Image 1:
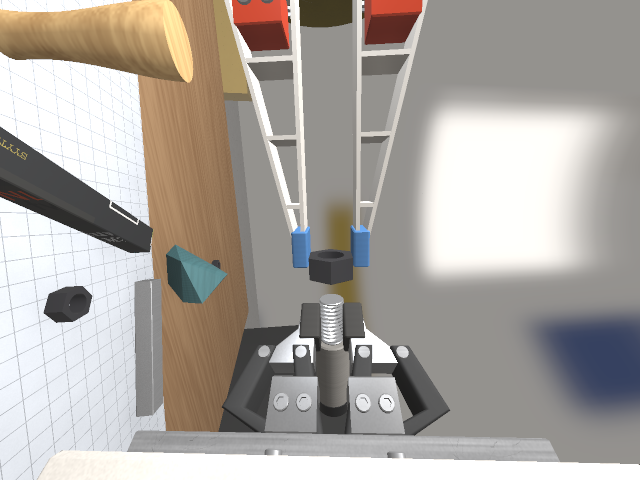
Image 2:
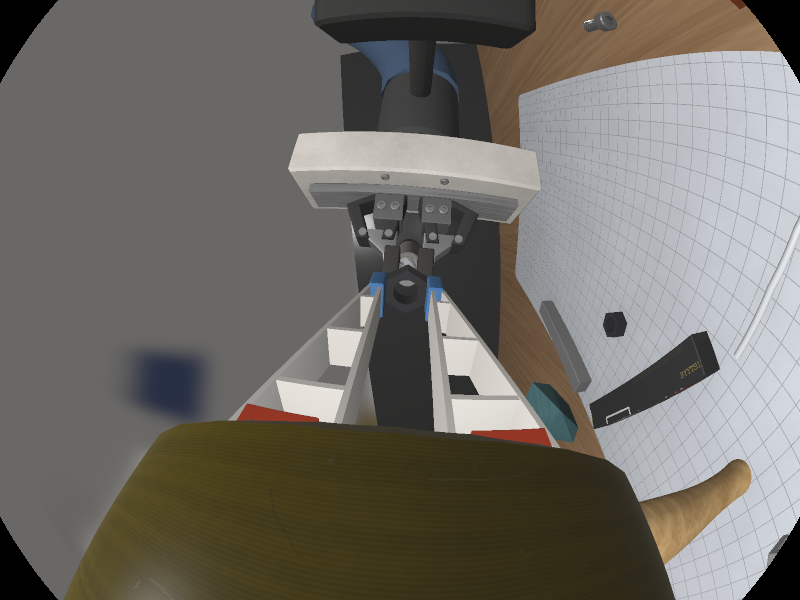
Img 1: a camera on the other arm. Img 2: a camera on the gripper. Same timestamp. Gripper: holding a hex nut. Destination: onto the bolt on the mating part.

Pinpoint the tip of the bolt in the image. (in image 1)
(331, 298)
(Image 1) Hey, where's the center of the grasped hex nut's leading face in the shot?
(330, 275)
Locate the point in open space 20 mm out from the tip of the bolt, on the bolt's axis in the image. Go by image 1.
(330, 258)
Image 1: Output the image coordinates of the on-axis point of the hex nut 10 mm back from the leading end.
(330, 255)
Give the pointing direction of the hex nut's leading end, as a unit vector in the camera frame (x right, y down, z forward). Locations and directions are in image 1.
[0.03, 0.98, 0.21]
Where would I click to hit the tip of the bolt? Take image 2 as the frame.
(407, 277)
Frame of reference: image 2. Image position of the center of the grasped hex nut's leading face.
(406, 284)
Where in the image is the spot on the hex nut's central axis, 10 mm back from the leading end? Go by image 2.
(406, 292)
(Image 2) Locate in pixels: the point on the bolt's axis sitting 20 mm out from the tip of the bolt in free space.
(406, 291)
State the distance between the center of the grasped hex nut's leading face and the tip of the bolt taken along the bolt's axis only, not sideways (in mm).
12 mm
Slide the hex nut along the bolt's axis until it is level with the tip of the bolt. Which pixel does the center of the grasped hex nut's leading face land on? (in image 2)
(407, 277)
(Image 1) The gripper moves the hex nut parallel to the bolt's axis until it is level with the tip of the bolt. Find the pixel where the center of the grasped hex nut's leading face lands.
(331, 298)
